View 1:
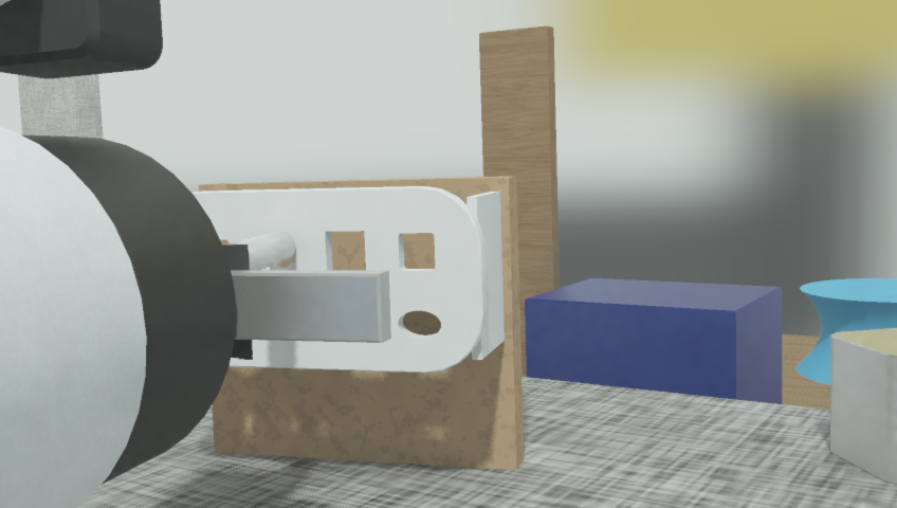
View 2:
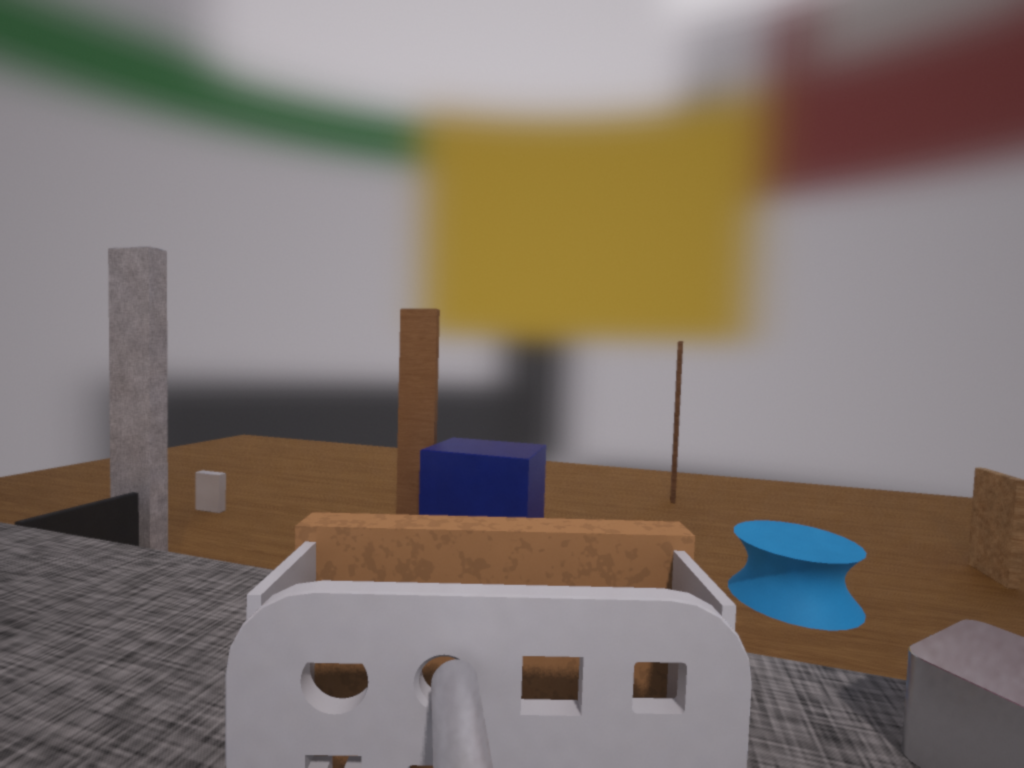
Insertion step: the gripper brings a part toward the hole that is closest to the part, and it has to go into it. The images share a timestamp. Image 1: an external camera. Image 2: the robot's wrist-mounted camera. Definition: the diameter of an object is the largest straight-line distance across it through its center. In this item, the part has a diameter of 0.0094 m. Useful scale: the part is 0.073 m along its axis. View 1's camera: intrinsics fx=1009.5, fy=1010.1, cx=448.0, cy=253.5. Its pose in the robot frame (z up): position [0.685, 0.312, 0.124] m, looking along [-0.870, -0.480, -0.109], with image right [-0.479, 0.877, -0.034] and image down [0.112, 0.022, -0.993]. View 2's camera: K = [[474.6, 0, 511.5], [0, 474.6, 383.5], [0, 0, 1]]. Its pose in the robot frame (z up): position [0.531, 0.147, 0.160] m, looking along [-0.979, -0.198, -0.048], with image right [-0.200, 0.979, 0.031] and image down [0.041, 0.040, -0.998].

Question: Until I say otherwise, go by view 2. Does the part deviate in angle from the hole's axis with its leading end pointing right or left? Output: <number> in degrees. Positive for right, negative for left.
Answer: -9
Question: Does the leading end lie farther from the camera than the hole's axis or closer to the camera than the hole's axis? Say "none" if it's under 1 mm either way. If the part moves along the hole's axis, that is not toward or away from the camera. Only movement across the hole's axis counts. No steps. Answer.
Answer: closer
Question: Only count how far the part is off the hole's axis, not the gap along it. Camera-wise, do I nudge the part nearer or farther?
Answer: farther
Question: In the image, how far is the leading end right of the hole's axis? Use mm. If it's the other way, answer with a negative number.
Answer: 2
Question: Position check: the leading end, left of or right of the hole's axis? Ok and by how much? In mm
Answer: 2 mm right
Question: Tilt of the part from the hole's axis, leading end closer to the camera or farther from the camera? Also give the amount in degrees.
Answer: 2° farther
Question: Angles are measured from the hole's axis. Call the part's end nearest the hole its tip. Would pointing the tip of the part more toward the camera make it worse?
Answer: No
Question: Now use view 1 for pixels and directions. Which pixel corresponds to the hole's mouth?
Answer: (277, 252)
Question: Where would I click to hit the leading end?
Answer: (280, 246)
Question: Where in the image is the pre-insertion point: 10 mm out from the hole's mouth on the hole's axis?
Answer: (262, 256)
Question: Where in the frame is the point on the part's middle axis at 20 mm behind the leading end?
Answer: (261, 252)
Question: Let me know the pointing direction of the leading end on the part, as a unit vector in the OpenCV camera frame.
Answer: [0.11, -0.10, 0.99]
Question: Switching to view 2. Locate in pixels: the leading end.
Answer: (454, 682)
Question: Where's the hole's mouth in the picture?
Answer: (443, 683)
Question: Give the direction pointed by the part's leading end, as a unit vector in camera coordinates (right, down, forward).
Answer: [-0.18, -0.04, 0.98]
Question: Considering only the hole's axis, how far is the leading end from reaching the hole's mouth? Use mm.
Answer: 2 mm
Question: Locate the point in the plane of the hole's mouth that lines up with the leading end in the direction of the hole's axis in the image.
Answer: (455, 674)
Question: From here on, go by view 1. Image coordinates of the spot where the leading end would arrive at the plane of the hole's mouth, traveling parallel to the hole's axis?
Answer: (284, 245)
